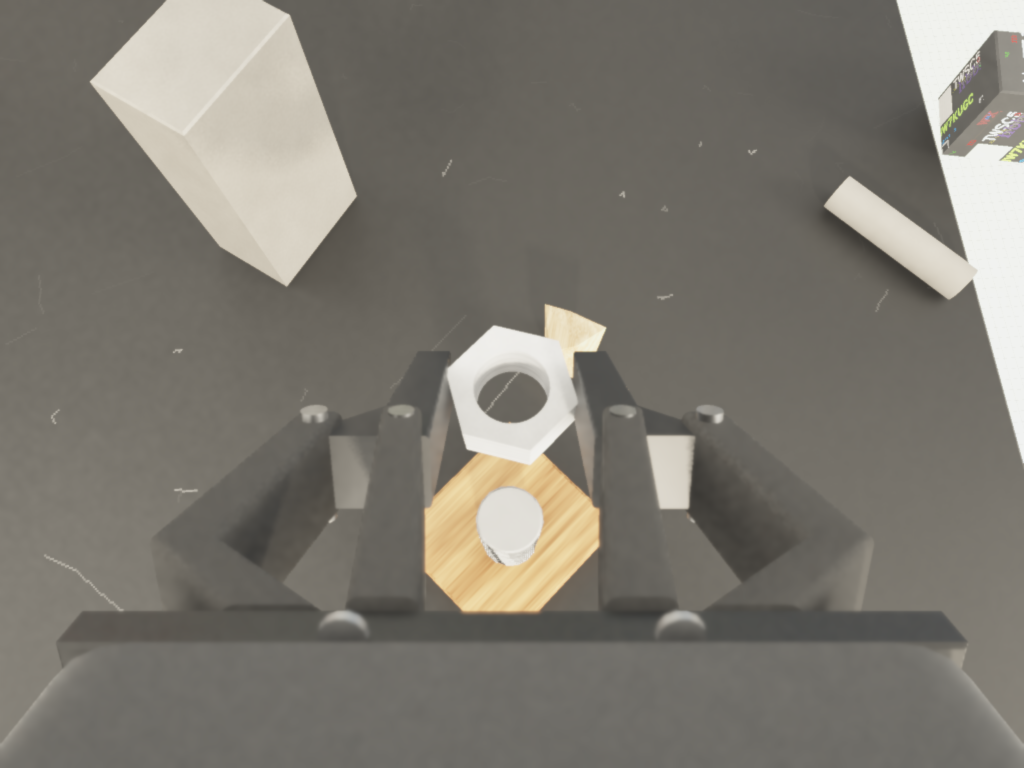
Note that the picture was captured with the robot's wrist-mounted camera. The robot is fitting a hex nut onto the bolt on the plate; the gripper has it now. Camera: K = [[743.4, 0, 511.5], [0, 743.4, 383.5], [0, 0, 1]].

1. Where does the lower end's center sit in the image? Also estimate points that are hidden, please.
[512, 405]
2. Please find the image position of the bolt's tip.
[509, 519]
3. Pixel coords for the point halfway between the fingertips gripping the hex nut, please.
[511, 379]
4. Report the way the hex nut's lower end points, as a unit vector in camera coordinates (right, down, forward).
[0.02, 0.32, 0.95]
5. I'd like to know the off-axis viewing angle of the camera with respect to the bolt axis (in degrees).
7 degrees
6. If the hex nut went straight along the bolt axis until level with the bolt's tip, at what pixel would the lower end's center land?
[512, 412]
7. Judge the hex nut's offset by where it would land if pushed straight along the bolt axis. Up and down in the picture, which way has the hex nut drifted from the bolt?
Up
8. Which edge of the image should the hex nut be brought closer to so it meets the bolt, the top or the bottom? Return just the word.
bottom
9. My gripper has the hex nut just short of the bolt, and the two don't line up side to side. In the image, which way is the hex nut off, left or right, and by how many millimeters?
Right, 0.7 mm
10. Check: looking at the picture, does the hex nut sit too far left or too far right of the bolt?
Too far right
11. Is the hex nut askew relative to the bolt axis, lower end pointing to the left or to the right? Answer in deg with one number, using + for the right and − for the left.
1
